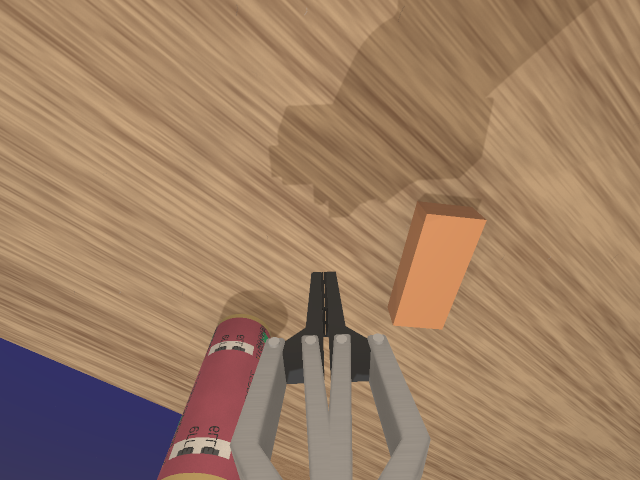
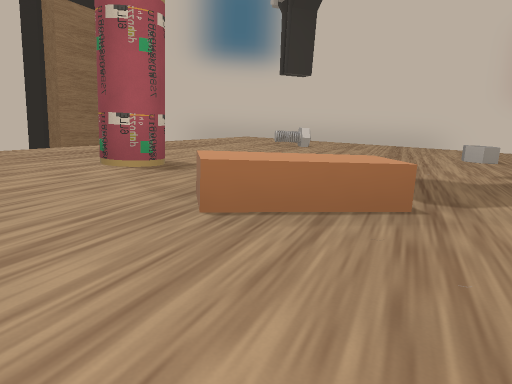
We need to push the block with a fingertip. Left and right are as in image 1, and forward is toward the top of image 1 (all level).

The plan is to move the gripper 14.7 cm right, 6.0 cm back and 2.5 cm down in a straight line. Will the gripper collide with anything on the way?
No
